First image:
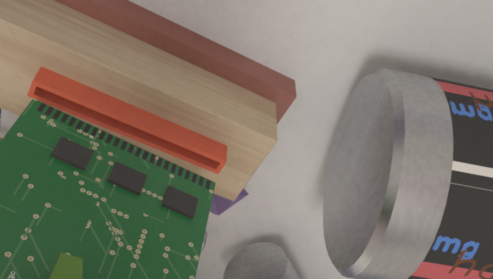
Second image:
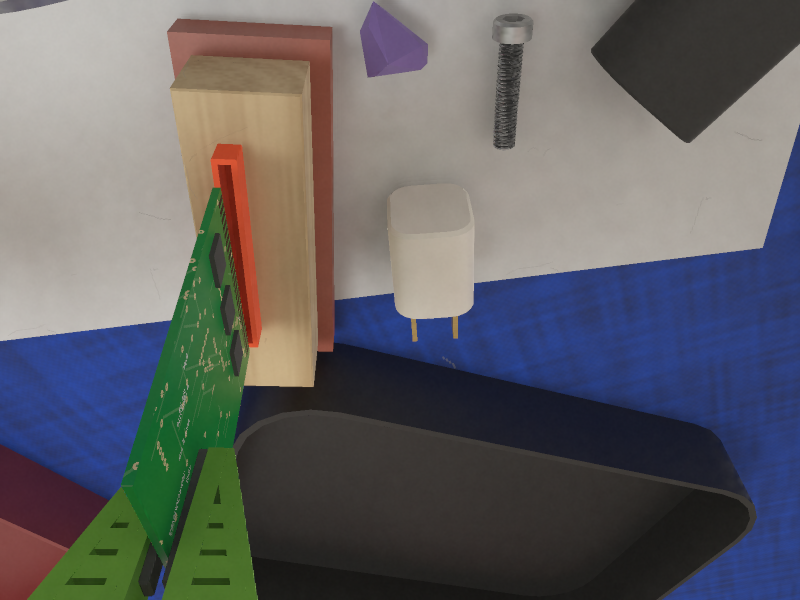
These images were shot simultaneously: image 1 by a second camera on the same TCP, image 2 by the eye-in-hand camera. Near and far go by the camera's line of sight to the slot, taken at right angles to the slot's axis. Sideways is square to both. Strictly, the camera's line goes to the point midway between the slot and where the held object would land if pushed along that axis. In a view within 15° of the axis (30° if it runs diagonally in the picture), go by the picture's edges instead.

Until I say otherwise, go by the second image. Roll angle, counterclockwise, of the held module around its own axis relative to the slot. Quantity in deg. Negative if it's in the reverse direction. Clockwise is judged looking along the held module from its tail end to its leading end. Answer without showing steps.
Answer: 1
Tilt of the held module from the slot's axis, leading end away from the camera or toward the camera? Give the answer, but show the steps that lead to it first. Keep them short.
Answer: If it were straight, the held module would be seen about 40° from end-on
It's seen about 44° from end-on
Its tail end leans 44 - 40 = 4° away from the camera, so its leading end points toward the camera
Answer: toward
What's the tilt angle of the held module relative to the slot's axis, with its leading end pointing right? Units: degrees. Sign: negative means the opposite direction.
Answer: -2
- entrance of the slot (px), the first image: (130,130)
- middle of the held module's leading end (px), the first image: (126,143)
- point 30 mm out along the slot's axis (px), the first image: (108,208)
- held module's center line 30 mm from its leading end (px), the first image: (90,223)
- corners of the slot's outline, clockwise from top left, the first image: (36,86), (220,162), (216,169), (33,94)
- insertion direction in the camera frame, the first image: [0.01, -0.61, 0.80]
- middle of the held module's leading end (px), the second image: (233,279)
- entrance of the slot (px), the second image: (237,264)
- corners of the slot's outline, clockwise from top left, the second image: (217,164), (230,165), (253,343), (242,343)
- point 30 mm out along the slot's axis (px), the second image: (212,353)
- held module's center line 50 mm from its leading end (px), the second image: (189,474)
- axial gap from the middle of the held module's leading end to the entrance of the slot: 5.7 mm
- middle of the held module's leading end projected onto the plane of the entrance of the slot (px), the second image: (237,264)
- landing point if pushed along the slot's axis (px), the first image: (130,130)
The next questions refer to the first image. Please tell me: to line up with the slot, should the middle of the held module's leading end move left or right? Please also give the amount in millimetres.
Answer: 0.0 mm
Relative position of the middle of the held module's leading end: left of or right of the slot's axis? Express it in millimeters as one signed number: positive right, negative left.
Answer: 0.0
